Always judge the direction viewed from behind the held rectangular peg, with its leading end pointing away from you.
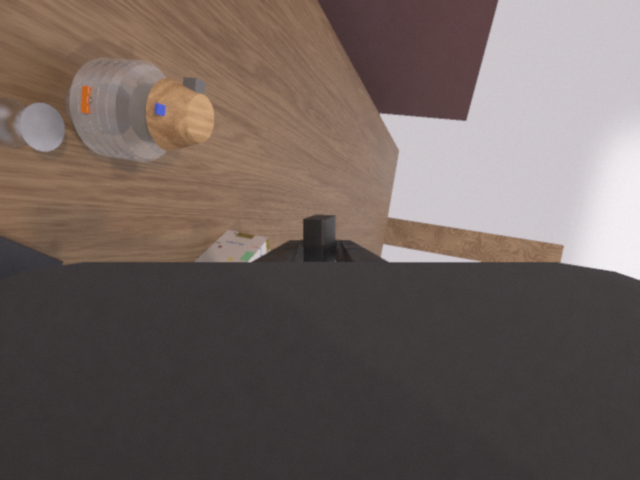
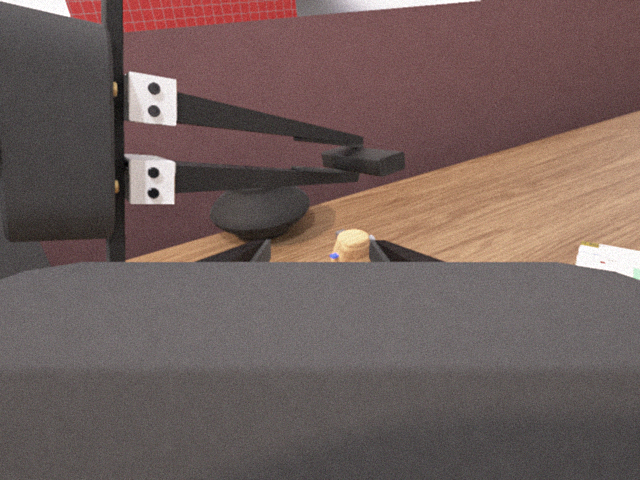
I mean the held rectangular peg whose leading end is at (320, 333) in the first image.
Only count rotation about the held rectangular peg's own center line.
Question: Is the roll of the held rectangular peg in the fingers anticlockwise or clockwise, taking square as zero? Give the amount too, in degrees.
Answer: 18° clockwise
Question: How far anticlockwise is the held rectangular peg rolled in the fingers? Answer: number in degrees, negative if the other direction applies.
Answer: -18
